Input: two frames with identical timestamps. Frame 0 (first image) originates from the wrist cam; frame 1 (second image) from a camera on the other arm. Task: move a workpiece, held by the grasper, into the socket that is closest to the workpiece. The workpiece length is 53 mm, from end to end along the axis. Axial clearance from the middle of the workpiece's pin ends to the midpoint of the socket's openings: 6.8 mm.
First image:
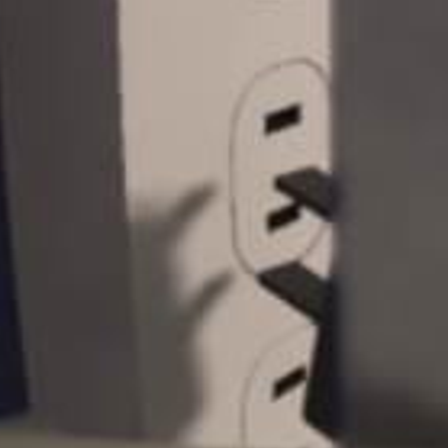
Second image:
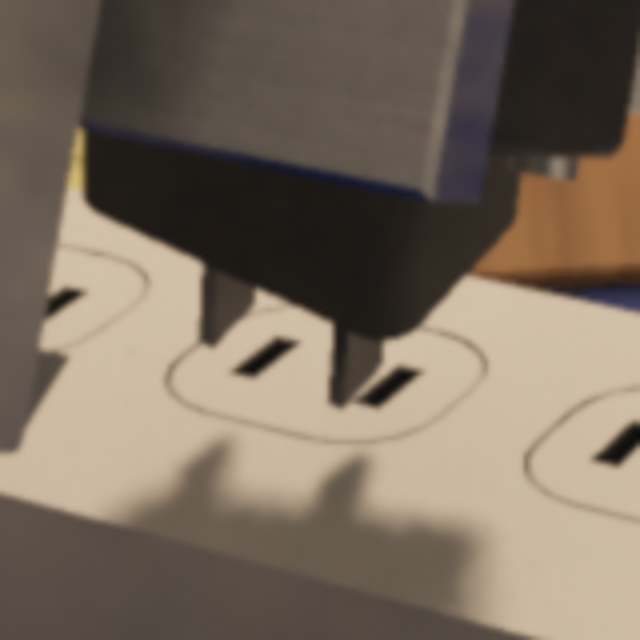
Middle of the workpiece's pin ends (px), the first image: [281, 223]
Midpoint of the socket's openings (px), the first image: [283, 168]
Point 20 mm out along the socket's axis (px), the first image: [420, 194]
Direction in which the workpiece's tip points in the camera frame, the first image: [-0.78, -0.47, 0.41]
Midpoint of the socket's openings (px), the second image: [326, 371]
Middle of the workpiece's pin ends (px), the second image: [290, 357]
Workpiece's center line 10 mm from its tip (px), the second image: [296, 267]
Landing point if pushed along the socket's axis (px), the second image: [295, 429]
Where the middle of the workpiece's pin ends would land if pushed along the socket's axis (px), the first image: [236, 213]
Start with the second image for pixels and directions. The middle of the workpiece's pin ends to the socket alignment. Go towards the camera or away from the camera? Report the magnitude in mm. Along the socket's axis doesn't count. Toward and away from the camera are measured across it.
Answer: 10 mm away
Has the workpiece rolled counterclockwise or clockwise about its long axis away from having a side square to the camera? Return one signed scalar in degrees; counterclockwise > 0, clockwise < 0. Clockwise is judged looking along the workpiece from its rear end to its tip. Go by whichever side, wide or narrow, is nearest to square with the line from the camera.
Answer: -30
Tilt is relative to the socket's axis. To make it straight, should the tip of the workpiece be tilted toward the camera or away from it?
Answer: The tip should be tilted 16° toward the camera.
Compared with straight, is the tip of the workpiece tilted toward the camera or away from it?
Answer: The tip is tilted 16° away from the camera.
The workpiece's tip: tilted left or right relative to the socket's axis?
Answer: Left
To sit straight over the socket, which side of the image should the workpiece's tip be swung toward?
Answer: Right
